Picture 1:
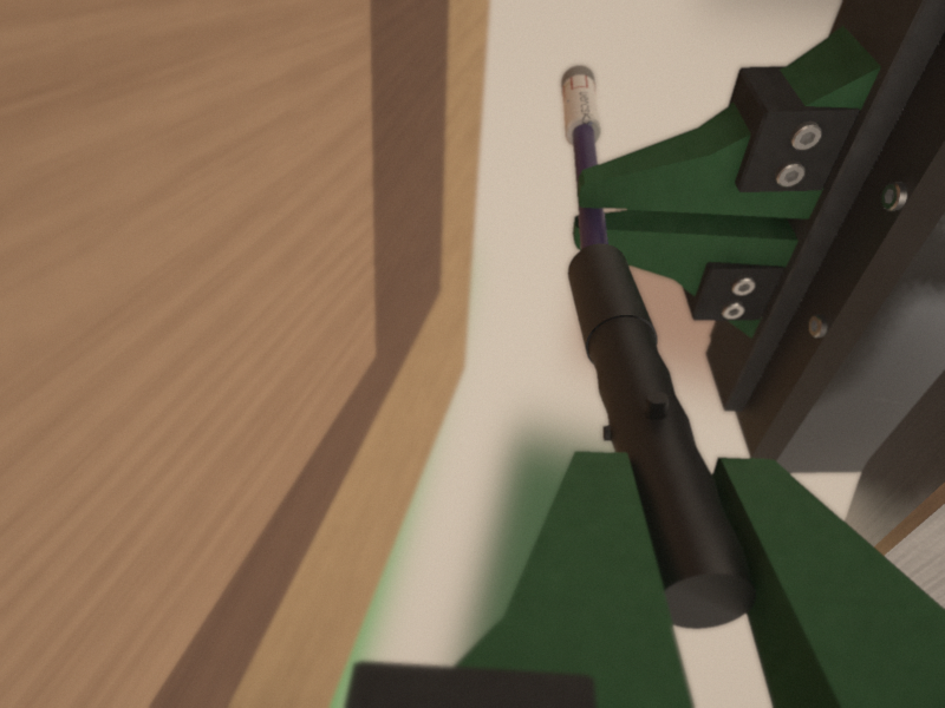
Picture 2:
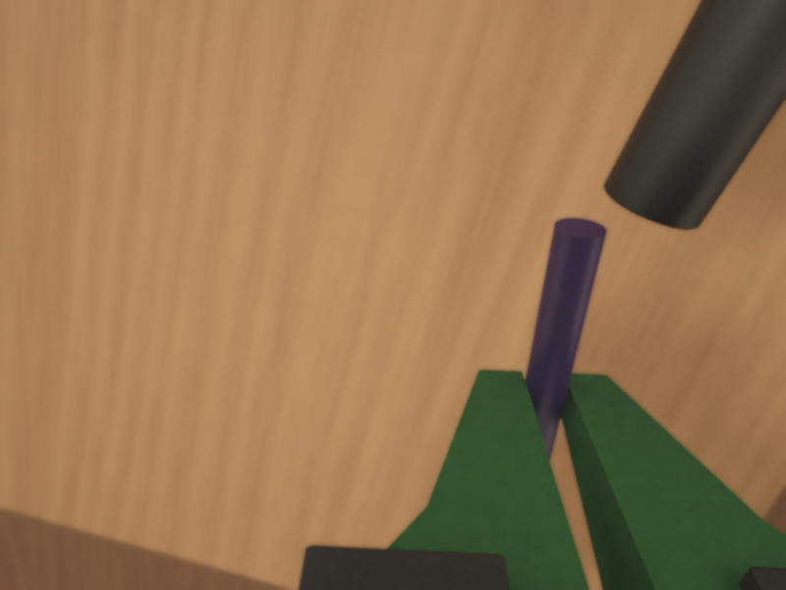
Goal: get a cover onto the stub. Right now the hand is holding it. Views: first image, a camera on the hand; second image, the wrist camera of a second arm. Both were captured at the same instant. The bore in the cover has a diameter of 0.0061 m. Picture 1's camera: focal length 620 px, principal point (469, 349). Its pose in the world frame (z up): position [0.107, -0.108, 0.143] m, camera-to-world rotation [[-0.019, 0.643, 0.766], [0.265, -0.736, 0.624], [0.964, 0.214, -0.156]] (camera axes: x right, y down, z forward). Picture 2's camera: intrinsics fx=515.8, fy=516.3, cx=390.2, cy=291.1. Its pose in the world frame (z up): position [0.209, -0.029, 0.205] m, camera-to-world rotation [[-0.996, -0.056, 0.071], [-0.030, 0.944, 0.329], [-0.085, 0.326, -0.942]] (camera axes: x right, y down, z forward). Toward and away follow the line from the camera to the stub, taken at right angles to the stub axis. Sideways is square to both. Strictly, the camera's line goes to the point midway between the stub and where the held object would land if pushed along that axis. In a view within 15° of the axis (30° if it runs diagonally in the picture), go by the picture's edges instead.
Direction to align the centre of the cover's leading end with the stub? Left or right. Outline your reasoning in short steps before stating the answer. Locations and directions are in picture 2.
Leading end at (649, 205), stub at (580, 227)
Gap along the axis ≈ 2.2 mm
Pushed straight on, it lands at (644, 223)
Its miss has a component of 61.3 px right
Scale that way ≈ 9.52 px/mm
Offset = 61.3 / 9.52 = 6.4 mm
Answer: left
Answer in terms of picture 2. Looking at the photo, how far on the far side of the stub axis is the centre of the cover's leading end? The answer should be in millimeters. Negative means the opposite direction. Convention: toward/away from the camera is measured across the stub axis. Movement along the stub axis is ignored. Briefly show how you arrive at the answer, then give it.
Picture 2: leading end at (649, 205), stub at (580, 227)
Picture 1: leading end at (597, 270), stub at (599, 291)
Let g be the gap along the axis, d the offset away from picture 2's camera, and s the offset to the right in picture 2
s ≈ 6.4 mm
In picture 2 it looks 3.5 mm out along the axis: 0.93 g + 0.38 d - 0.02 s = 3.5
In picture 1 it looks 0.0 mm across the axis (right is positive): -0.83 d + 0.56 s = 0.0
Solving: g = 2.1 mm, d = 4.3 mm
Answer: 4.3
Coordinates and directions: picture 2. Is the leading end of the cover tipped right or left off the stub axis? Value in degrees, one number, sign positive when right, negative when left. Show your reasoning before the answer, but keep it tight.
Leading end at (649, 205)
10 mm back along its center line: (701, 118)
If it were straight, that would be at (675, 113)
The difference has a component of 27.2 px right
At about 11.01 px/mm, that's 27.2 / 11.01 = 2.5 mm
Its back end leans asin(2.5 / 10) = 14° that way, so its leading end points left
Answer: -14
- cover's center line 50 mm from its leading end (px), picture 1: (663, 472)
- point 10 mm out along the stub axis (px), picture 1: (602, 329)
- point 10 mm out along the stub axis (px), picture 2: (600, 137)
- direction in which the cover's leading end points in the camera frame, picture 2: [-0.25, 0.79, 0.55]
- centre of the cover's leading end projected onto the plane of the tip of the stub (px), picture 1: (596, 262)
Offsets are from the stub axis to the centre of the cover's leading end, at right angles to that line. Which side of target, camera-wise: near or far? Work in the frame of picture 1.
Near.
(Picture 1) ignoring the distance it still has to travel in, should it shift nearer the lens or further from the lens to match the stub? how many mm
further from the lens, 7.8 mm
